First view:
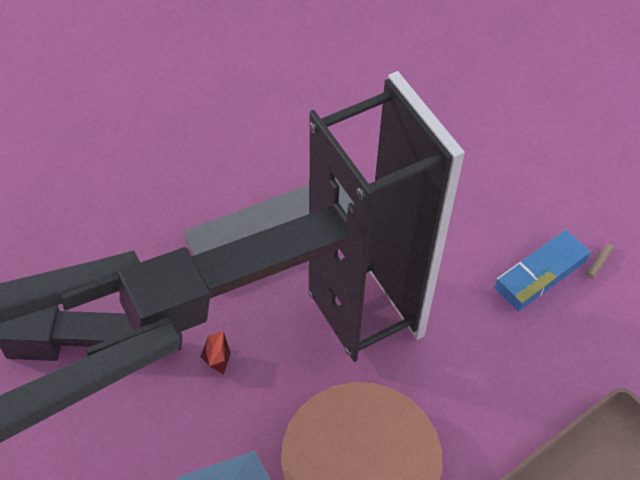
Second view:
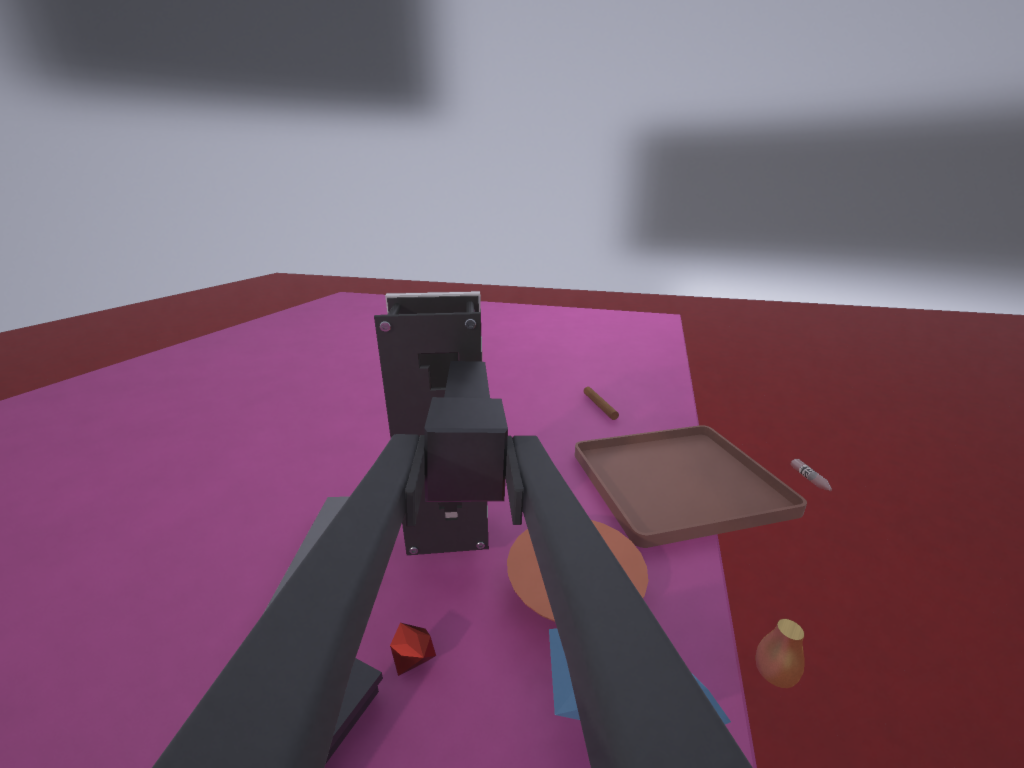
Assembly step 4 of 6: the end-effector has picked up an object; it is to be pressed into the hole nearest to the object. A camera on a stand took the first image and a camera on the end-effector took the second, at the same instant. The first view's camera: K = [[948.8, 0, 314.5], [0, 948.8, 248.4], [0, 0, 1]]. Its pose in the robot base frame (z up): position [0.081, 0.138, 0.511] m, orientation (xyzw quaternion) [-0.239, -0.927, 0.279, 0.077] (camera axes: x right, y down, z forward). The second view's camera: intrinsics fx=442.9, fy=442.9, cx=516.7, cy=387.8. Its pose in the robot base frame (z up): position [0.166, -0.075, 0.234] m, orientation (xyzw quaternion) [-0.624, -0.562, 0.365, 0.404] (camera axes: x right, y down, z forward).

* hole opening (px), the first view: [340, 200]
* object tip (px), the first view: [338, 231]
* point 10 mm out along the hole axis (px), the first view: [322, 208]
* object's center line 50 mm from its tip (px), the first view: [243, 266]
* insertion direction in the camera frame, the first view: [0.87, -0.40, 0.28]
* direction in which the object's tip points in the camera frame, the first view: [0.87, -0.33, 0.37]
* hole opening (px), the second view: [439, 371]
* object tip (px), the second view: [467, 377]
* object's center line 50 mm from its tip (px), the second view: [467, 408]
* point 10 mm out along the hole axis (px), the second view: [438, 378]
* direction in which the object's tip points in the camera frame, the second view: [-0.10, -0.29, 0.95]
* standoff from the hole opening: 0.010 m
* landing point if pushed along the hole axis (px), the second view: [467, 370]
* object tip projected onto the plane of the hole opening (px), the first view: [356, 223]

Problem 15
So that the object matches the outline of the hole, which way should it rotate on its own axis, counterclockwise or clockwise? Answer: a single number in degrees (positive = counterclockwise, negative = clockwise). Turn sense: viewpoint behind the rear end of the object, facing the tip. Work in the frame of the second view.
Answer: +4

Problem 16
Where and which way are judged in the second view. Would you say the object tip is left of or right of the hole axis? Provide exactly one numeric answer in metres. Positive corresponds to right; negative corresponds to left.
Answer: +0.015

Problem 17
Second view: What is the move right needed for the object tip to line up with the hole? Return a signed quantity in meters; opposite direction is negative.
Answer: -0.015

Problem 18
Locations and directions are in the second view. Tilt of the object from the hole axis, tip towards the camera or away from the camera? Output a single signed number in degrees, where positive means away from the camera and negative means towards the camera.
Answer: +7

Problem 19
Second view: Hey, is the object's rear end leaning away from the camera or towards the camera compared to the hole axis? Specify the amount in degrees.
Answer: towards, 7°

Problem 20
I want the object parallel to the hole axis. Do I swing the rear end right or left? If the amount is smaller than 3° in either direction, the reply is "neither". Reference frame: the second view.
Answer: neither

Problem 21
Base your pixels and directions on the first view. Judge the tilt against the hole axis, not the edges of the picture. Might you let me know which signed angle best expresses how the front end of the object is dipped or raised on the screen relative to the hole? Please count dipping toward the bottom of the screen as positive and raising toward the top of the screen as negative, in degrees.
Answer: +4°
